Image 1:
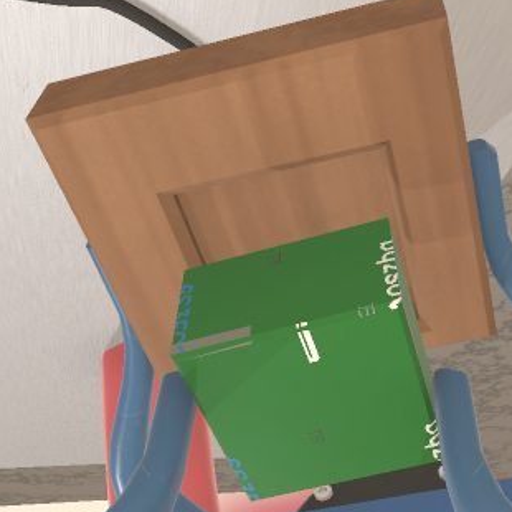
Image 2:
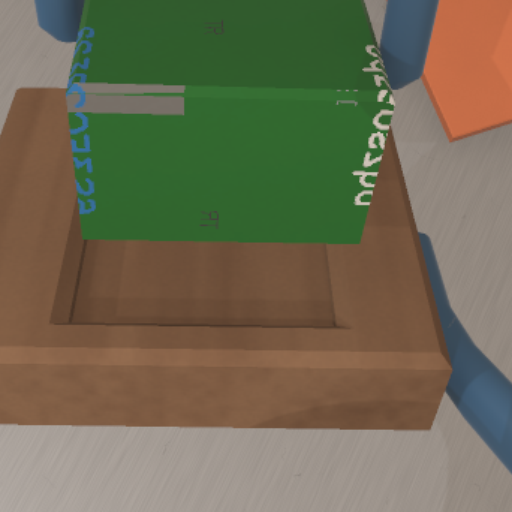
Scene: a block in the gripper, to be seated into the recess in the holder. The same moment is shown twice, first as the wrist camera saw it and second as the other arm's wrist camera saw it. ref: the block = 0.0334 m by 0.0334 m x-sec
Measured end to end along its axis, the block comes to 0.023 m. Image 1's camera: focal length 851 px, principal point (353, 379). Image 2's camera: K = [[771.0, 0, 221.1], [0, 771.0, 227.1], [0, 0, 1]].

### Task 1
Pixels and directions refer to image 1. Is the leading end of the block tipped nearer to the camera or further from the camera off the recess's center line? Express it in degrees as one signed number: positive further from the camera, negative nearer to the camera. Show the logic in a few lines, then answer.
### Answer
If it were straight, the block would be seen about 37° from end-on
It's seen about 38° from end-on
Its rear end leans 38 - 37 = 1° further from the camera, so its leading end points nearer to the camera
So: -1
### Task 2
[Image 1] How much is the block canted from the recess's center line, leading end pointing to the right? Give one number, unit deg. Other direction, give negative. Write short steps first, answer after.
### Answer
Leading end at (315, 321)
20 mm back along its center line: (317, 402)
If it were straight, that would be at (312, 401)
The difference has a component of 5.1 px to the right
At about 6.57 px/mm, that's 5.1 / 6.57 = 0.8 mm
Its rear end leans asin(0.8 / 20) = 2° that way, so its leading end points to the left
So: -2
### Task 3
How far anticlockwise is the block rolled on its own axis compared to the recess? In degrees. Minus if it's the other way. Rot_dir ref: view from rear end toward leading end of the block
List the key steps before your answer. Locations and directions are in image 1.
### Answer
Across its leading end, its midline runs from (226, 343) to (406, 299)
Matched to the recess, that would run from (225, 341) to (406, 301)
So it's rolled about 2° anticlockwise
So: +2
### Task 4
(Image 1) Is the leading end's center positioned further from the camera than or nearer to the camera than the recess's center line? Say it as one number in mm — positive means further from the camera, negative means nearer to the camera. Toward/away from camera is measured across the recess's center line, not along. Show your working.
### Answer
Image 1: leading end at (315, 321), recess at (303, 266)
Image 2: leading end at (219, 157), recess at (205, 221)
Let g be the gap along the axis, d the offset away from image 1's camera, and s the offset to the right in image 1
s ≈ 2.5 mm
In image 1 it looks 9.1 mm out along the axis: 0.56 g + 0.83 d - 0.01 s = 9.1
In image 2 it looks 8.7 mm out along the axis: 0.73 g - 0.65 d - 0.22 s = 8.7
Solving: g = 14.0 mm, d = 1.5 mm
So: +1.5
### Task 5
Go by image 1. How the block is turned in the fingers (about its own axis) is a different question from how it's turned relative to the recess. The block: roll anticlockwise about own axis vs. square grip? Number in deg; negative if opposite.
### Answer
+15
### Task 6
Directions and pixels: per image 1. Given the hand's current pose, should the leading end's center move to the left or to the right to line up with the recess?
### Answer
Left
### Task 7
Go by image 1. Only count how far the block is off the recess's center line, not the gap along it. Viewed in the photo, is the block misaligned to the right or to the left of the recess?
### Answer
Right
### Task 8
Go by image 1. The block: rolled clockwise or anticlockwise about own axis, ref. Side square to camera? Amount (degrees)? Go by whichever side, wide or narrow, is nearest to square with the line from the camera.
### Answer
15 degrees anticlockwise
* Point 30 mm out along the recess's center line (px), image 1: (297, 375)
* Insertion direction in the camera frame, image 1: [-0.01, -0.66, 0.75]
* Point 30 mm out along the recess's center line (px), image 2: (205, 45)
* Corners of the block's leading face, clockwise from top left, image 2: (111, 87), (321, 92), (351, 243), (90, 239)
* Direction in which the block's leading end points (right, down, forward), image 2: [-0.05, 0.71, 0.71]
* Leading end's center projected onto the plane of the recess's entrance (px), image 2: (218, 232)
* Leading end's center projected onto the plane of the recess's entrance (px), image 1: (316, 274)
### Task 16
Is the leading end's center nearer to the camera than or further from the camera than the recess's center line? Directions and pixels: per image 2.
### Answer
Nearer
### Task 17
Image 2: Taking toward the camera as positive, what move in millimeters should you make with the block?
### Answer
-2.2 mm
